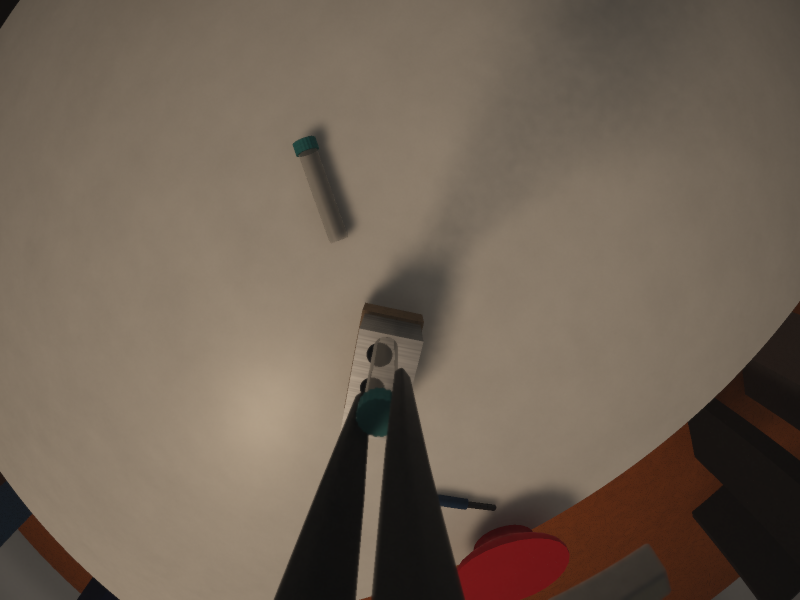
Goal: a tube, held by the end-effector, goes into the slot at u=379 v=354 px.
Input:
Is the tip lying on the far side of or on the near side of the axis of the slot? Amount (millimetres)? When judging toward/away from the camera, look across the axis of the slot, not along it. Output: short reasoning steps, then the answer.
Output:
Tip at x=385, y=347, slot at x=379, y=354
Gap along the axis ≈ 13.2 mm
Pushed straight in, it lands at x=386, y=339
Its miss has a component of 16.1 px to the near side
Scale that way ≈ 1.62 px/mm
Offset = 16.1 / 1.62 = 9.9 mm
Answer: 9.9 mm to the near side
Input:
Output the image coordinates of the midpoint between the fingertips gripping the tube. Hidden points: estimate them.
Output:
x=382, y=386
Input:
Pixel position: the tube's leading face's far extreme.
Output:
x=384, y=357
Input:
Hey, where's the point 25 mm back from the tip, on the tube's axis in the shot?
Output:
x=384, y=365
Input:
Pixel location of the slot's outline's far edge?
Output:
x=378, y=366
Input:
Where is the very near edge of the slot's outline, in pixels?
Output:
x=380, y=342
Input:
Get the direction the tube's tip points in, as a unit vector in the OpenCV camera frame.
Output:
[0.00, -0.24, 0.97]
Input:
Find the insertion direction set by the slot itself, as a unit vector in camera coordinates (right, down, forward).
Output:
[0.00, -0.24, 0.97]
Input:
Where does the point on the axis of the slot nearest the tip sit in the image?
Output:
x=378, y=363
